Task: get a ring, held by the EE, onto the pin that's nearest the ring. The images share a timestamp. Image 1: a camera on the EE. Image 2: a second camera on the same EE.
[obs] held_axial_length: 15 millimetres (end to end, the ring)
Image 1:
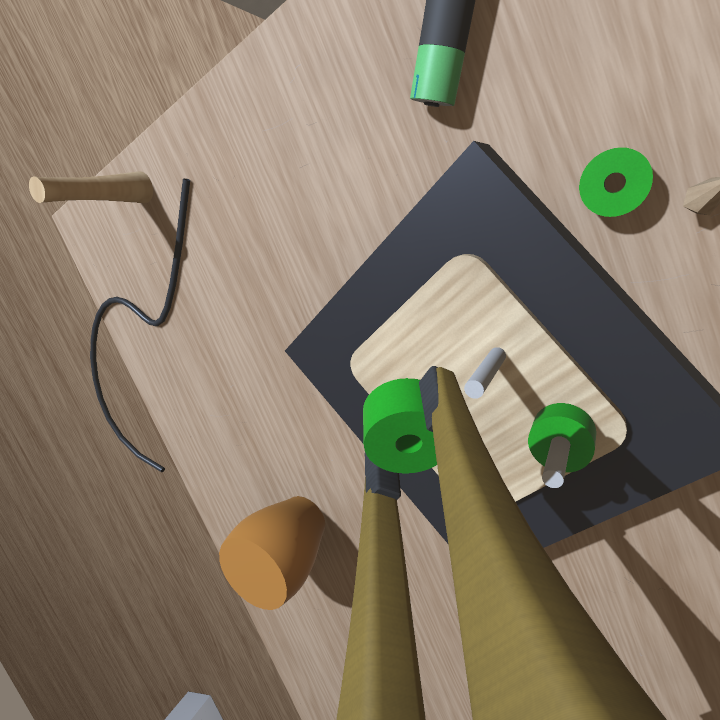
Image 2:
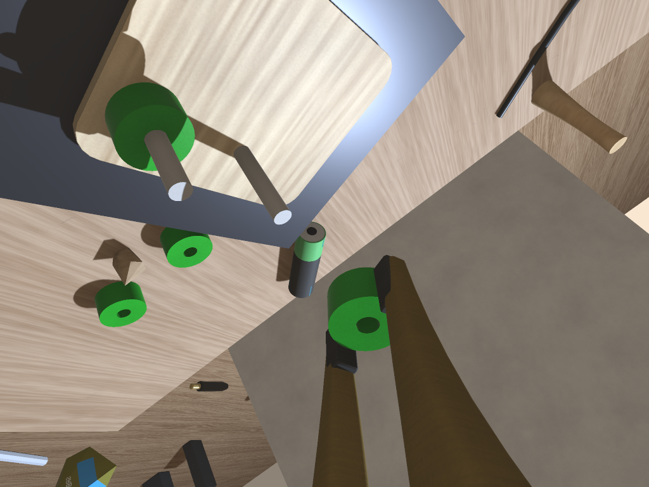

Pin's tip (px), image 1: (473, 389)
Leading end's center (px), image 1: (404, 409)
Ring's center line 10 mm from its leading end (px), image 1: (407, 432)
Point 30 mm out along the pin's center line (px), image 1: (451, 422)
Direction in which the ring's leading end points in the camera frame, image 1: [-0.02, -0.60, 0.80]
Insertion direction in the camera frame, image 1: [0.45, -0.31, 0.84]
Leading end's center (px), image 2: (363, 294)
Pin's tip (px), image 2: (282, 217)
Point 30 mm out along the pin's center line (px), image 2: (318, 274)
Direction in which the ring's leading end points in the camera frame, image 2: [-0.02, -0.60, 0.80]
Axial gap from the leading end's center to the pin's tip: 42 mm
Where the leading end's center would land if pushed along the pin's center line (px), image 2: (311, 218)
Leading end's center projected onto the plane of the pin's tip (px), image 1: (444, 366)
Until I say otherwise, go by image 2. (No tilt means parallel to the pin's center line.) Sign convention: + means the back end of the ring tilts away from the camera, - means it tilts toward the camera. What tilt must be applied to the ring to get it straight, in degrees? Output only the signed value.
+26
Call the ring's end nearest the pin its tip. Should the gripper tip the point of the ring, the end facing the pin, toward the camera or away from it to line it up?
Toward the camera
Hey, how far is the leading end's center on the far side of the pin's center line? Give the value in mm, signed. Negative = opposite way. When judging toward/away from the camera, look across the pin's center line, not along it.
11
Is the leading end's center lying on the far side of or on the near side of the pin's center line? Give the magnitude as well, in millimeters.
Far side, 11 mm
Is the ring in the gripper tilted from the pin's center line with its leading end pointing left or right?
Right
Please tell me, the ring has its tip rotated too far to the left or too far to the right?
Too far to the right.
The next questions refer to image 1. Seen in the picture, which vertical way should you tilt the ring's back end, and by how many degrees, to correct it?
Up, 17°
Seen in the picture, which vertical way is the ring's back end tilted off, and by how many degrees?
Down, 17°
